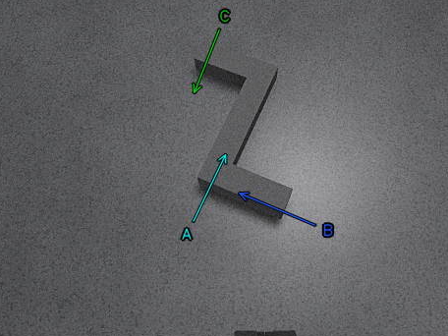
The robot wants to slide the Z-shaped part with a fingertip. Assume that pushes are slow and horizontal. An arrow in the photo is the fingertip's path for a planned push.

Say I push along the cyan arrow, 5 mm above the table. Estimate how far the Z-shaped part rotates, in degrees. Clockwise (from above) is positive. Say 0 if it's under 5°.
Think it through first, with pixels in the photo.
The push goes from [193, 221] to [225, 154].
In the photo, it goes mostly up.
The center of mass is at [239, 124].
The push's line passes through the center of mass.
Pushing up, through the center of mass, slides it with almost no turn.
Answer: 0
